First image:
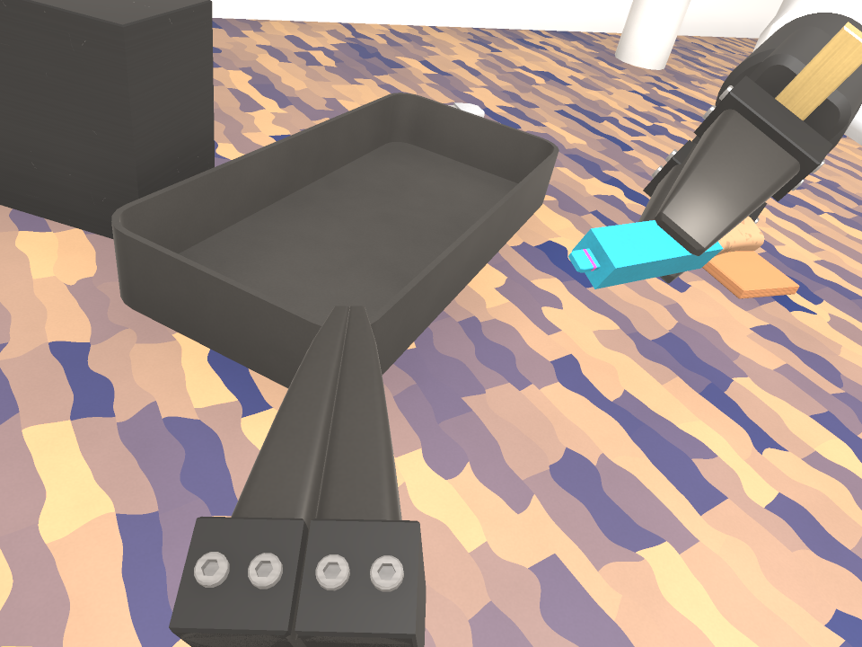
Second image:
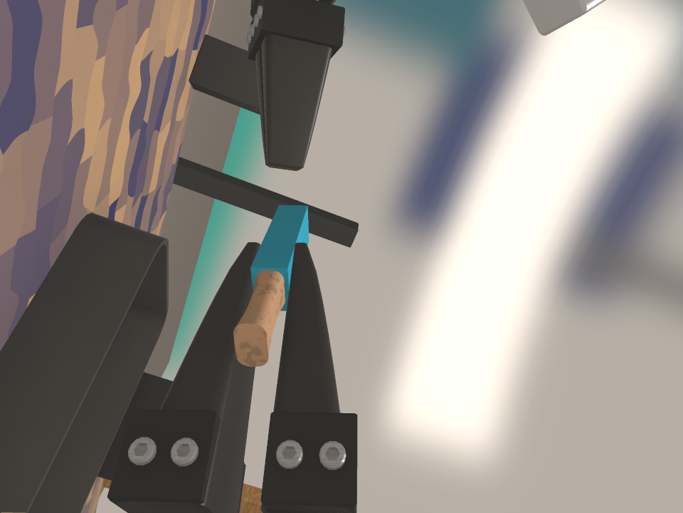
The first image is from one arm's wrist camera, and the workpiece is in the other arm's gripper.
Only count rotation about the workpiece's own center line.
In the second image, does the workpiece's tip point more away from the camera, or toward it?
away

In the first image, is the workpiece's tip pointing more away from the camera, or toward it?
toward
